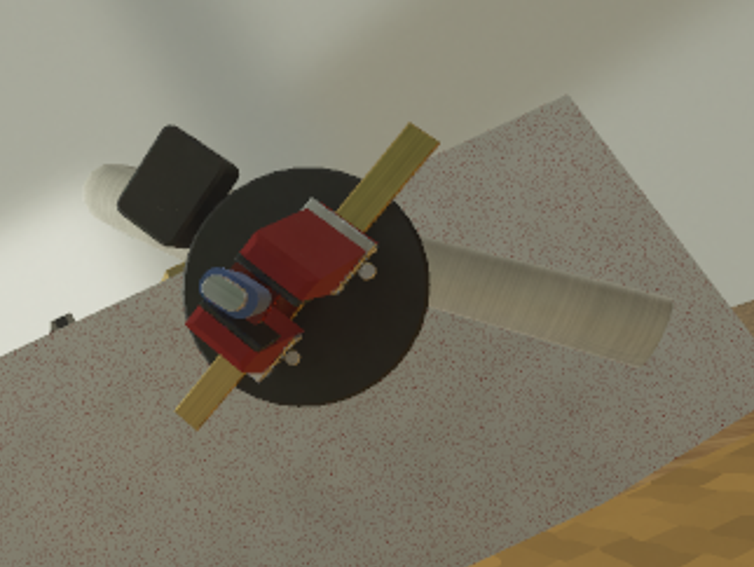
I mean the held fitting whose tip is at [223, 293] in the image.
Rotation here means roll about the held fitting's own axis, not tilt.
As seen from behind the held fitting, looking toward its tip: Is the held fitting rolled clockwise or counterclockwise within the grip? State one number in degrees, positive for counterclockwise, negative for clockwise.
-5
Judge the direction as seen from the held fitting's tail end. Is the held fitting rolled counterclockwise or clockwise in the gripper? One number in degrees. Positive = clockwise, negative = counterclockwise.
5
